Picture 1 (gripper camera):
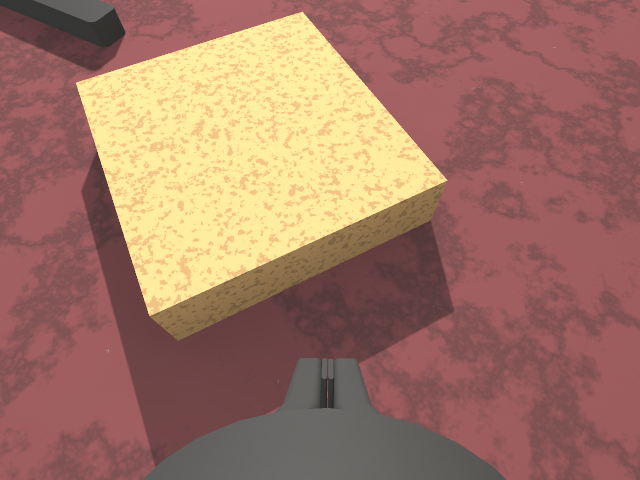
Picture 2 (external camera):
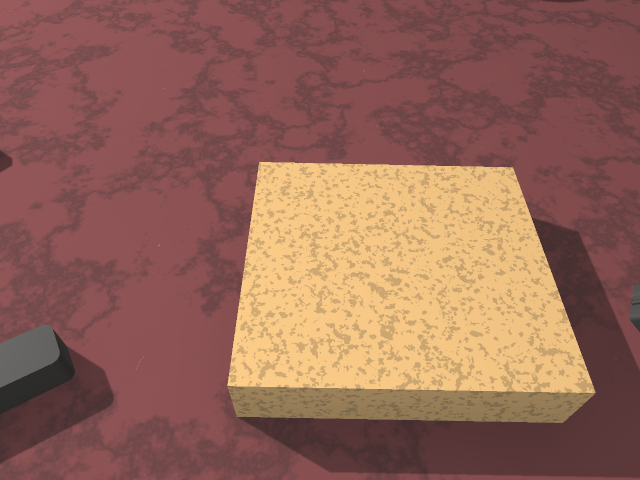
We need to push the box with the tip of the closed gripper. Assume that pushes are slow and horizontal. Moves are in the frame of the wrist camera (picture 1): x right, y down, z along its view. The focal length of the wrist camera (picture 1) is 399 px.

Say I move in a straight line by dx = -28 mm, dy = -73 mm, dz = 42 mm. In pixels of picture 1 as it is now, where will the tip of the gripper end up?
(266, 192)

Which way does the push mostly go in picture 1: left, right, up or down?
up

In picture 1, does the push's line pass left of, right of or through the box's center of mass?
Through it

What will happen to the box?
It slides along with almost no turn.
